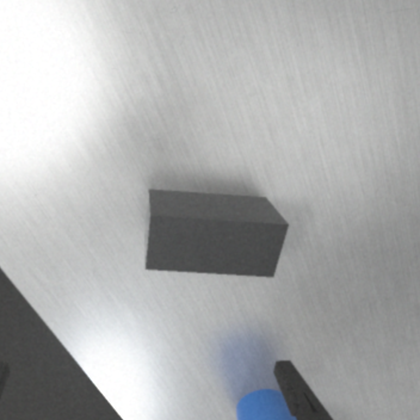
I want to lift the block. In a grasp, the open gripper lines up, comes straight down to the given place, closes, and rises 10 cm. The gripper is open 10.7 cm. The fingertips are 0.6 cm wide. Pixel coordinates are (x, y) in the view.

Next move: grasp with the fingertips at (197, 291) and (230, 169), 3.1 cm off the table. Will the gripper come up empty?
No
